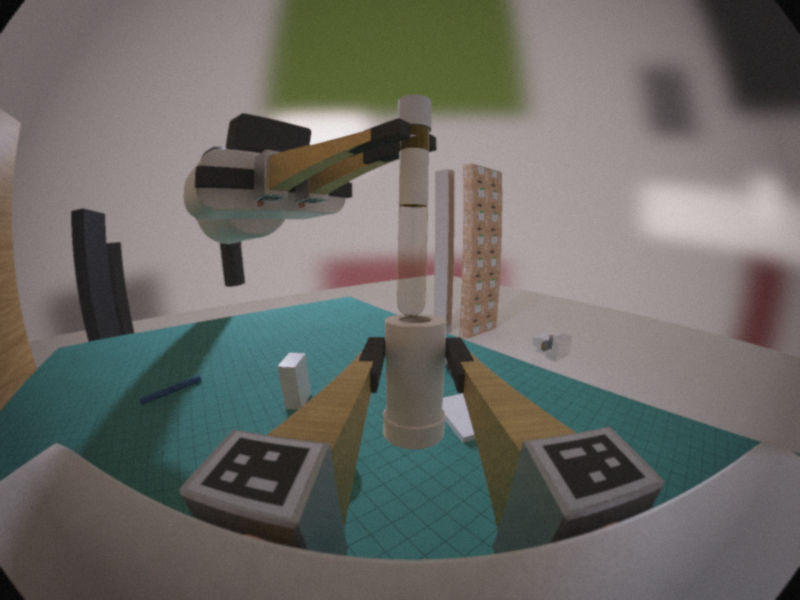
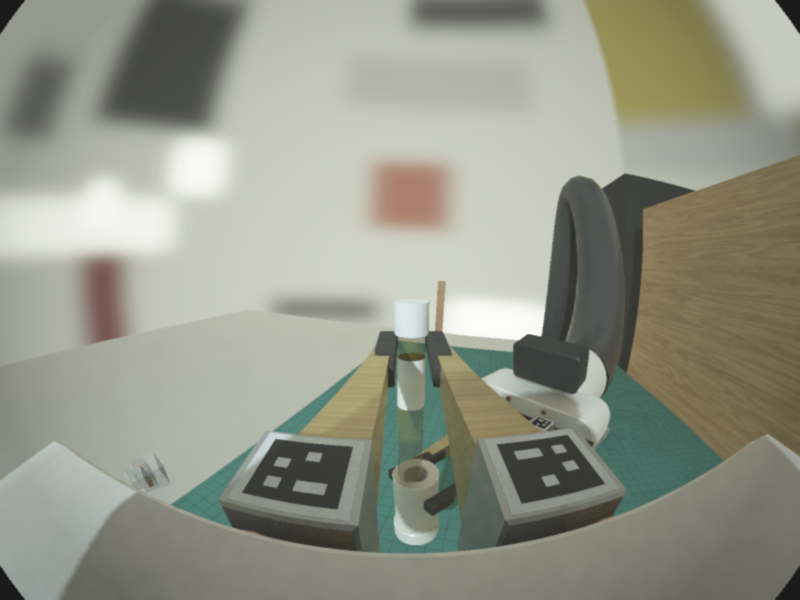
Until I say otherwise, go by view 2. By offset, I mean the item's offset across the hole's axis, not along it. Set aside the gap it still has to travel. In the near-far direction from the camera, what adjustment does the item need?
Move it farther from the camera.
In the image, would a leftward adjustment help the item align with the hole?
No
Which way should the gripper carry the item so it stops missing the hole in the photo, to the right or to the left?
It should carry it to the right.
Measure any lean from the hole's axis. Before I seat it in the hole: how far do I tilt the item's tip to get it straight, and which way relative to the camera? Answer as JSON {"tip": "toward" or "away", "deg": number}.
{"tip": "away", "deg": 3}
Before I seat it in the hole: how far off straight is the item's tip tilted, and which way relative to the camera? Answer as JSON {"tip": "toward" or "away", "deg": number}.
{"tip": "toward", "deg": 3}
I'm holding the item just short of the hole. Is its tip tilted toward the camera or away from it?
Toward the camera.
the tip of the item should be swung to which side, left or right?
right
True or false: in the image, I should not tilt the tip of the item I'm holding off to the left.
True
